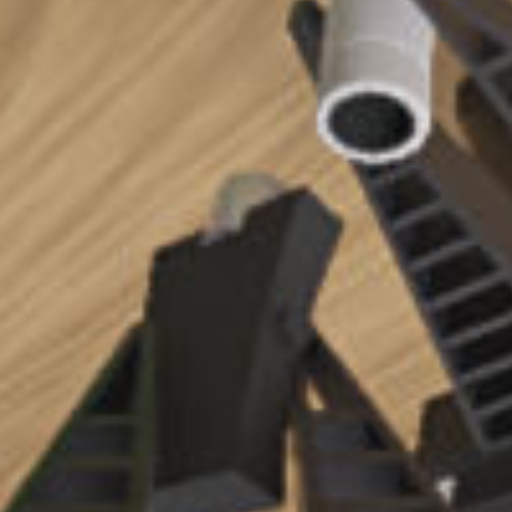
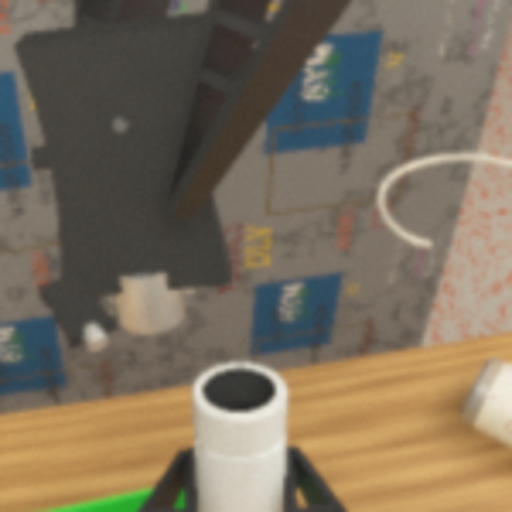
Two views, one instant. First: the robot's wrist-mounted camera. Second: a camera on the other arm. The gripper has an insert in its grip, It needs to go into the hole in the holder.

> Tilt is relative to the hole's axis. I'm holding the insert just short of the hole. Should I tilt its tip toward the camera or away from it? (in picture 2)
Away from the camera.

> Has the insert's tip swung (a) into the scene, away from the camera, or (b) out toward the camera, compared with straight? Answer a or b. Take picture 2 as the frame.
b

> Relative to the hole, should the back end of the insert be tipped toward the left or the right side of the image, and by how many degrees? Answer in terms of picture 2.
Toward the right side, 4 degrees

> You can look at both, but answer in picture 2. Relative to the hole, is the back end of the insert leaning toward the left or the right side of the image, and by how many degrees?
Toward the left side, 4 degrees

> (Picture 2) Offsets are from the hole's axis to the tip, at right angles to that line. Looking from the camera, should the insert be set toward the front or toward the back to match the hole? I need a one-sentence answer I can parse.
It should be set toward the front.

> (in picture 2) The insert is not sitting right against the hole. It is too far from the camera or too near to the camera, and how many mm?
Too far from the camera, by 6.7 mm.
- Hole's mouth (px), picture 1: (371, 123)
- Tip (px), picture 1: (256, 196)
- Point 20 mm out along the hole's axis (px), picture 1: (362, 236)
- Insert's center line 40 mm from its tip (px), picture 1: (188, 449)
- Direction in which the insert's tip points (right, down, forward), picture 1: [0.24, -0.70, 0.67]
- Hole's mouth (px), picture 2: (239, 389)
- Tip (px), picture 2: (152, 317)
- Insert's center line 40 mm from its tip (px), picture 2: (118, 83)
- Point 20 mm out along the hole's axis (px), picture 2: (237, 286)
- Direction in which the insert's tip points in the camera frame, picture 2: [0.10, 0.86, 0.49]
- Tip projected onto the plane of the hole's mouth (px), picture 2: (156, 369)
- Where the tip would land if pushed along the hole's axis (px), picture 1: (265, 139)

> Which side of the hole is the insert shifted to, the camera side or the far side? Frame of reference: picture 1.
The far side, 5.5 mm.

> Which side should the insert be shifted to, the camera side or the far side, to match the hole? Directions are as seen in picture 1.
The camera side, 5.5 mm.
